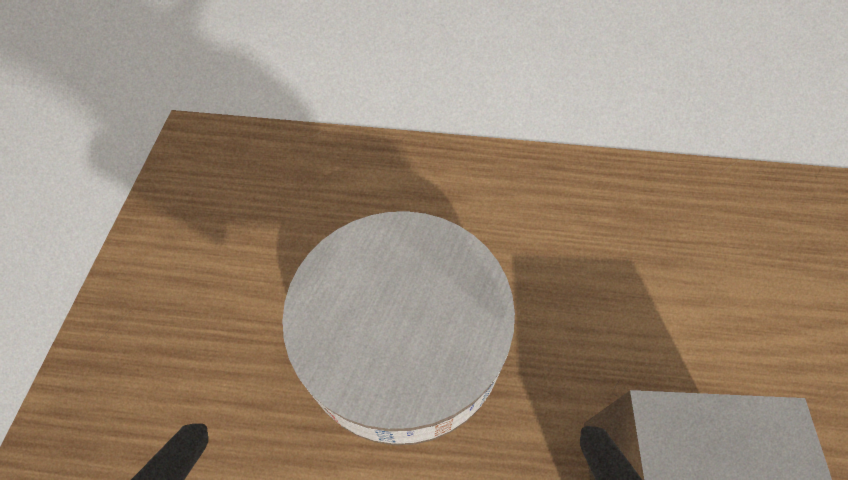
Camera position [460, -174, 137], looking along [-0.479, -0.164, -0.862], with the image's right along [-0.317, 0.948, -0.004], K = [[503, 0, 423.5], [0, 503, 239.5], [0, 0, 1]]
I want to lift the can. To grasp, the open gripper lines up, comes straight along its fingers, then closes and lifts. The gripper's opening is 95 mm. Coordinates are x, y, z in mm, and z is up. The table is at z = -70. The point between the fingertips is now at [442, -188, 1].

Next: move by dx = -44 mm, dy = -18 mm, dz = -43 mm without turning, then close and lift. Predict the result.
It's held firmly, and lifts cleanly.

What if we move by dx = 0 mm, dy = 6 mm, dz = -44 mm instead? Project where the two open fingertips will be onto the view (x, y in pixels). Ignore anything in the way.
[274, 463] and [563, 466]
